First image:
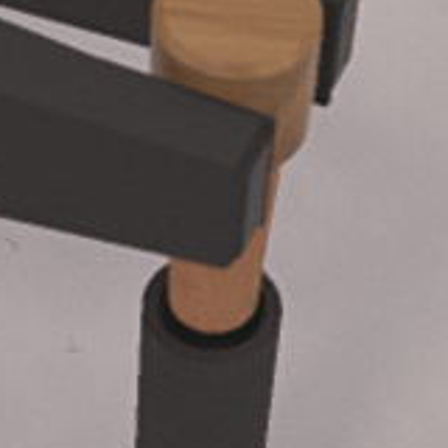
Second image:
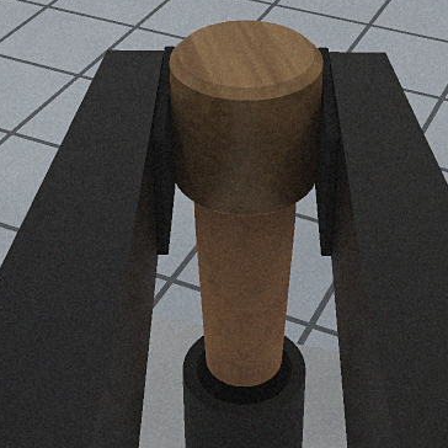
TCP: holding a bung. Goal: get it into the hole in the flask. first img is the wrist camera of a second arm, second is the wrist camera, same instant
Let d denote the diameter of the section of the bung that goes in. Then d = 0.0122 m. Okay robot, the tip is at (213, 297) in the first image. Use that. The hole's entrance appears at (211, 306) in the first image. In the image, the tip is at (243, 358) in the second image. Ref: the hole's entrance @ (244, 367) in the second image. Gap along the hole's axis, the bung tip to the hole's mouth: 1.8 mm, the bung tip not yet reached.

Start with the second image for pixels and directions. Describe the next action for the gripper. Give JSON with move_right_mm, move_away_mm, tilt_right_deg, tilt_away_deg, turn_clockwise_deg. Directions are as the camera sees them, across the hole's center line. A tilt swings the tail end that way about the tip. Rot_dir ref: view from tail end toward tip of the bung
{"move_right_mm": 0.0, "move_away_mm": 0.0, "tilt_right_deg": 0, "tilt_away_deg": 0, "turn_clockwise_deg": 0}
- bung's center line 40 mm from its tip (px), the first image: (233, 54)
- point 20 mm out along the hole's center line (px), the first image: (221, 194)
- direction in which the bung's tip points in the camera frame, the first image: [0.02, 0.53, 0.85]
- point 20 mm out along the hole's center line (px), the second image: (244, 251)
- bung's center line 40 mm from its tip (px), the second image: (246, 103)
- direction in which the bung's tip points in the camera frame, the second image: [-0.01, 0.86, 0.51]
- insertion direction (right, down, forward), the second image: [-0.01, 0.86, 0.51]
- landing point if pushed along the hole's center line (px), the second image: (243, 367)
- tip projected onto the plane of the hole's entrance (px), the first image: (212, 306)
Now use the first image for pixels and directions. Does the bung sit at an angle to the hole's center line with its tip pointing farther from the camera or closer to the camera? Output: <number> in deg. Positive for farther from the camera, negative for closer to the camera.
0
